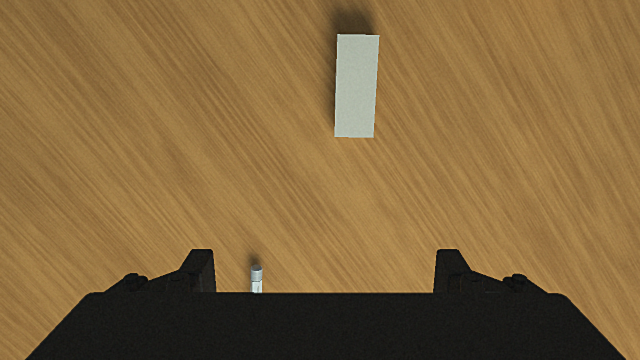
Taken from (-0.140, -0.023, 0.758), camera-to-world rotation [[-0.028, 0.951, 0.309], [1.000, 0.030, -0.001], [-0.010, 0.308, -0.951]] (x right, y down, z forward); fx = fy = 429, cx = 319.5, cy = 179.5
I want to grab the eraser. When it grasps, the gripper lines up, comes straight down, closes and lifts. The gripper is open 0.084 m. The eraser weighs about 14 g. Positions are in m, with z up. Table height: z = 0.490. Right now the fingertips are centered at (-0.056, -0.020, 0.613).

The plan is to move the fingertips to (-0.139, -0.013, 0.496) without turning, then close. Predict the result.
It's held firmly, and lifts cleanly.

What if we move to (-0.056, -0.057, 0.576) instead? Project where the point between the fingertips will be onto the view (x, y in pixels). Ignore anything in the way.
(245, 230)

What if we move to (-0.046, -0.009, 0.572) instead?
(347, 248)

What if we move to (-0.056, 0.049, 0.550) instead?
(456, 215)

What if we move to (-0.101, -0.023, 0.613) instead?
(321, 158)

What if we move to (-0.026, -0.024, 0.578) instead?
(315, 289)

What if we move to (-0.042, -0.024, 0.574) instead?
(316, 256)

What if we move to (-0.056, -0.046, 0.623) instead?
(255, 285)
